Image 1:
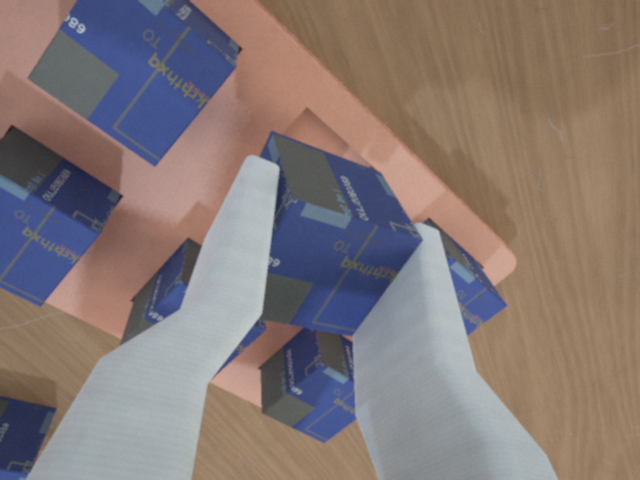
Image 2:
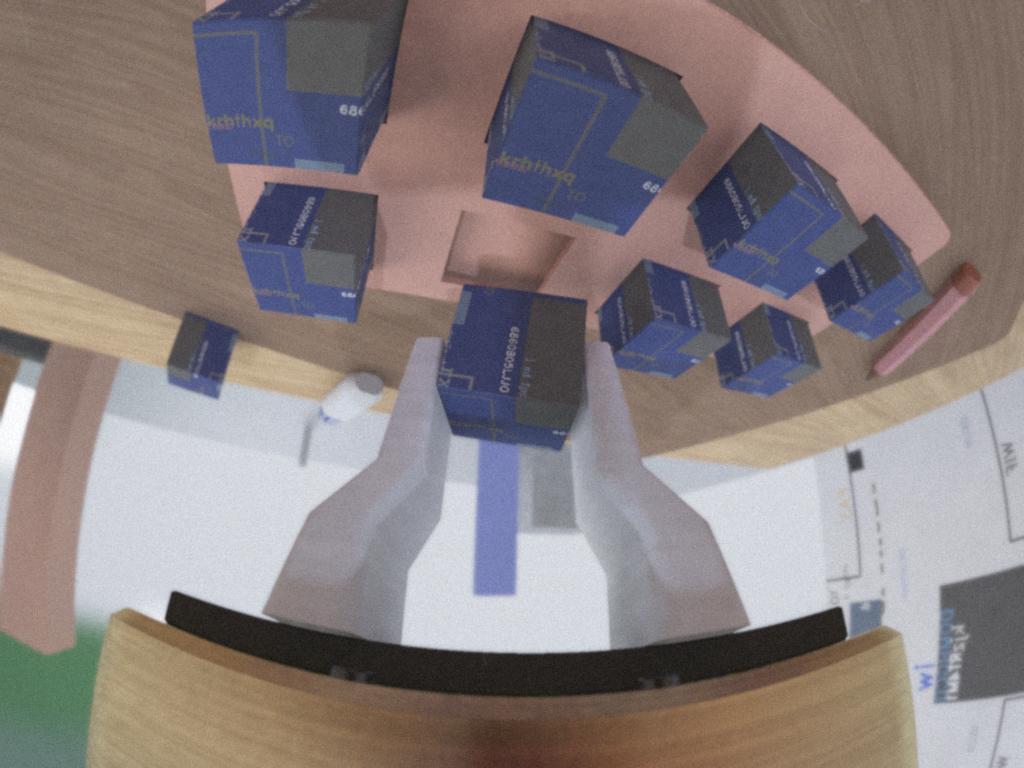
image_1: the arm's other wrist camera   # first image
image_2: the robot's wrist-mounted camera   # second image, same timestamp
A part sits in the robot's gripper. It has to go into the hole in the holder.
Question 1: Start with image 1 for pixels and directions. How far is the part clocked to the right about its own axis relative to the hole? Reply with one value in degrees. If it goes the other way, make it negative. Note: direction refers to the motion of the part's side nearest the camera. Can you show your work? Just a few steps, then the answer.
Across its leading end, its midline runs from (245, 184) to (351, 217)
Matched to the hole, that would run from (255, 169) to (341, 230)
So it's rolled about 17° to the left
=> -17

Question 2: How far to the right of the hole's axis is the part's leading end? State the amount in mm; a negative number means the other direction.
-2.7

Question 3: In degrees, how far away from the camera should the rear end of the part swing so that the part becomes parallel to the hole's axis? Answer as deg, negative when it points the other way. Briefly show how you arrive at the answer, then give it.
Leading end at (301, 202)
20 mm back along its center line: (322, 266)
If it were straight, that would be at (311, 257)
The difference has a component of 11.2 px further from the camera
At about 4.79 px/mm, that's 11.2 / 4.79 = 2.3 mm
Its rear end leans asin(2.3 / 20) = 7° that way, so its leading end points nearer to the camera
=> -7

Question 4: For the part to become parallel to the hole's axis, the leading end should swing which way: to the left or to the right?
right

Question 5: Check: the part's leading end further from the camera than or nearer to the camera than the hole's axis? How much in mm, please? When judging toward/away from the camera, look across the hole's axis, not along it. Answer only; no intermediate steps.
nearer, 4.4 mm

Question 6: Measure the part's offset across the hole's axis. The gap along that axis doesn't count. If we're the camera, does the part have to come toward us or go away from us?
away from us

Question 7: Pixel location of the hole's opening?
(309, 182)

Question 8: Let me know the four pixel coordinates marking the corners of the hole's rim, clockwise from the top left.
(306, 106), (384, 176), (312, 245), (232, 187)

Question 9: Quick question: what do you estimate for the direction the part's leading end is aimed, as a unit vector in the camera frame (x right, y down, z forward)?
[-0.21, -0.61, 0.76]

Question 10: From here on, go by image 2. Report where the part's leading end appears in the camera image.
(523, 325)

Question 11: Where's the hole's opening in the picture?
(503, 260)

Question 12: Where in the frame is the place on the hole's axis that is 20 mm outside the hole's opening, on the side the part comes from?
(500, 332)

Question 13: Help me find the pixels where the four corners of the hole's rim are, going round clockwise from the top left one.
(461, 209), (576, 237), (535, 300), (440, 281)

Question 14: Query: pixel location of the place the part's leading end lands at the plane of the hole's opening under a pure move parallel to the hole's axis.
(523, 265)

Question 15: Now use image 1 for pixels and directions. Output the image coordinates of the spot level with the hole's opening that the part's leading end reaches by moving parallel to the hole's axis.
(294, 167)

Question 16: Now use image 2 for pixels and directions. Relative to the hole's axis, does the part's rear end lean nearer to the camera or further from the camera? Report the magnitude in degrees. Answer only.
nearer, 3 deg
